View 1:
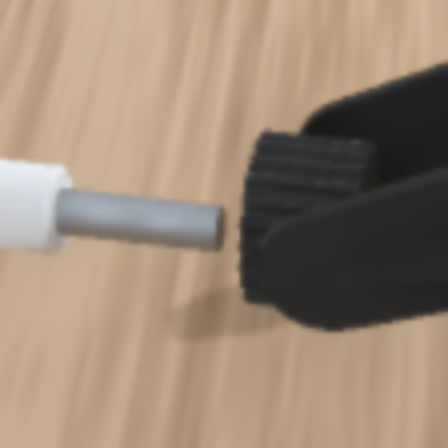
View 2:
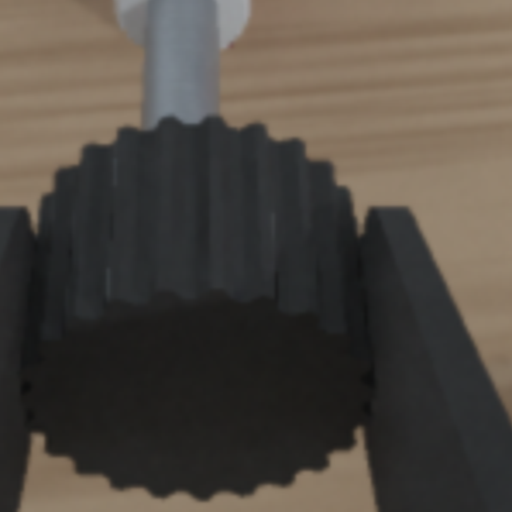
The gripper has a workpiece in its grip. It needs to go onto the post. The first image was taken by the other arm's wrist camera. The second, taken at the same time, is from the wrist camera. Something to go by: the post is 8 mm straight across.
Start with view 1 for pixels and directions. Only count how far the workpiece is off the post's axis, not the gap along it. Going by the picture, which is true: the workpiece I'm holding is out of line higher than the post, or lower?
higher

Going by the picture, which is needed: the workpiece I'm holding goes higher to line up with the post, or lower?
lower
